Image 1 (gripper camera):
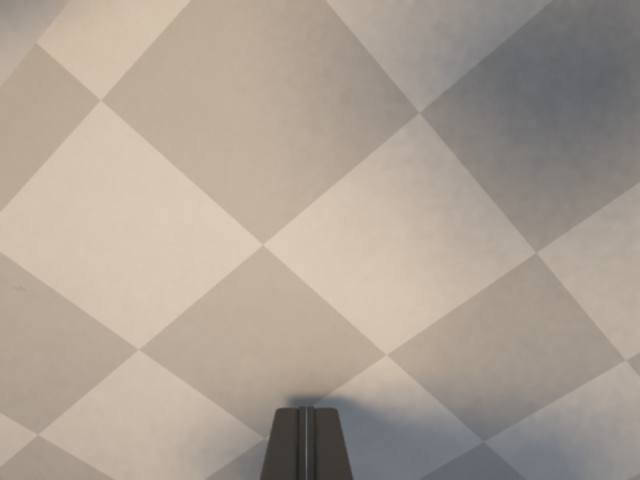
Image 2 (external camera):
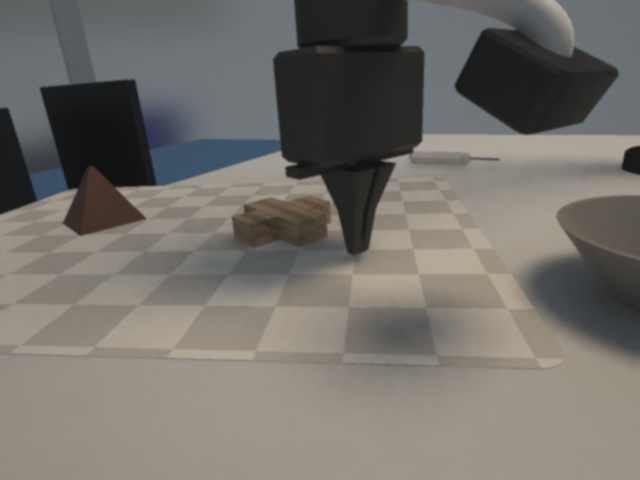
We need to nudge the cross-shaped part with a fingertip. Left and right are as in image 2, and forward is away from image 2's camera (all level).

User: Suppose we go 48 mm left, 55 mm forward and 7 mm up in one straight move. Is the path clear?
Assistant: No.
